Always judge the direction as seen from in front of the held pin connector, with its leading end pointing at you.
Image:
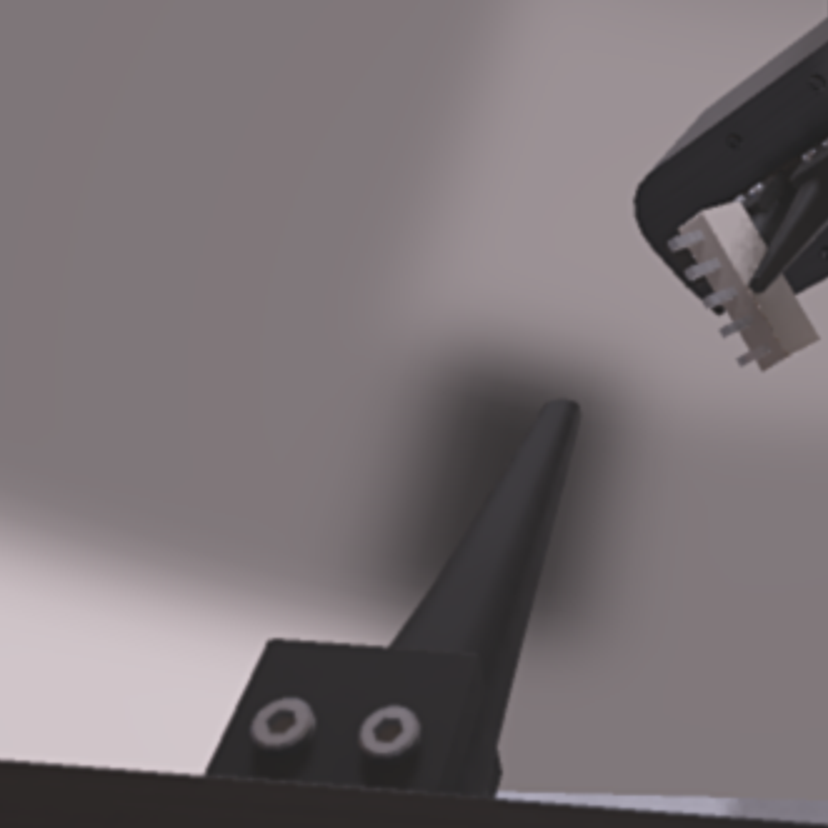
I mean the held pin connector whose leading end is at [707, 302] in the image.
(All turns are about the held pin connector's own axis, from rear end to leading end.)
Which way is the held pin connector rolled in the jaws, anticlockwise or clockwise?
anticlockwise
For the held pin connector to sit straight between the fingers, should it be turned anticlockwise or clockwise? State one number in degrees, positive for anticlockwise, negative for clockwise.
-5
